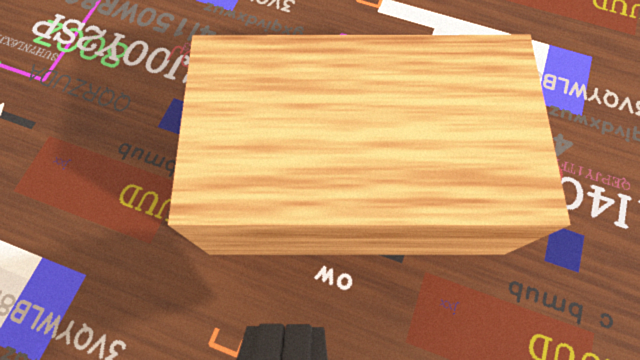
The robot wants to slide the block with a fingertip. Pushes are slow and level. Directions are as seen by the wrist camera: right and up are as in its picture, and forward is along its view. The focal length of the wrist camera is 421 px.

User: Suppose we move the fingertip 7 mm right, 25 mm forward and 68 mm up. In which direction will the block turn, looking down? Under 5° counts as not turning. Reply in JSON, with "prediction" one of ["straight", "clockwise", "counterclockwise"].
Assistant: {"prediction": "clockwise"}

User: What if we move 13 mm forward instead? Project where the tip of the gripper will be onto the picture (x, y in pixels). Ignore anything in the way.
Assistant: (289, 333)

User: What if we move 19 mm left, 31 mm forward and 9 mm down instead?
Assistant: (239, 338)
